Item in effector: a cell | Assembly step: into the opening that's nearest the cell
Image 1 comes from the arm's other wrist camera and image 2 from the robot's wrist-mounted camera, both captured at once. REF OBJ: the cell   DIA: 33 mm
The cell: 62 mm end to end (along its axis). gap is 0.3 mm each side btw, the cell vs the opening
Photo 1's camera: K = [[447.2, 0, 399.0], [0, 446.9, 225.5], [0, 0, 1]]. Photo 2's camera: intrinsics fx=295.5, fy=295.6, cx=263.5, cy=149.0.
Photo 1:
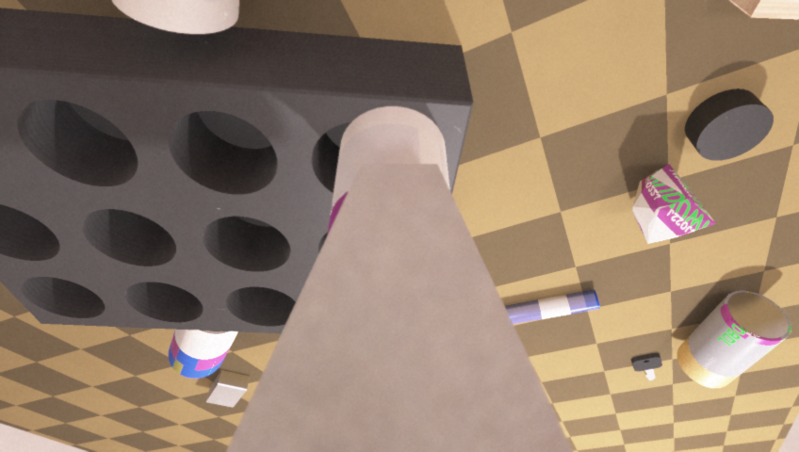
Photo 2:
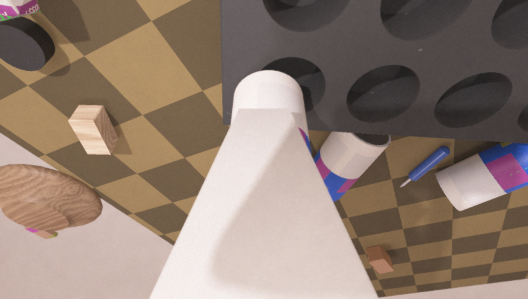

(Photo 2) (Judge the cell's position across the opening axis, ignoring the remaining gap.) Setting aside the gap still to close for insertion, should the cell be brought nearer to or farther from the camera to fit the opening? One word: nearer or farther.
nearer
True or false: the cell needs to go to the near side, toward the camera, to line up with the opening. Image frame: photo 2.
True
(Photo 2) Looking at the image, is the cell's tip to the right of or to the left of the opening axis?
left
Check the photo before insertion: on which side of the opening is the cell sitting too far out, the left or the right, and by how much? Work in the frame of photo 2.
The left, 10.2 mm
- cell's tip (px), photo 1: [392, 151]
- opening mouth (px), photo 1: [363, 165]
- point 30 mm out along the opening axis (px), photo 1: [357, 233]
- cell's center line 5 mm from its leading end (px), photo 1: [392, 161]
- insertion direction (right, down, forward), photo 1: [0.00, -0.73, 0.68]
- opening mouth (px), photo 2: [289, 89]
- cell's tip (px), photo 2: [268, 100]
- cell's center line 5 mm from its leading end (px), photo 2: [268, 106]
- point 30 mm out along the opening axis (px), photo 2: [293, 134]
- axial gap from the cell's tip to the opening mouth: 0.1 mm
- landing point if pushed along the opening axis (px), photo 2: [268, 99]
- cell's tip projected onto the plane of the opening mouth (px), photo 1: [392, 150]
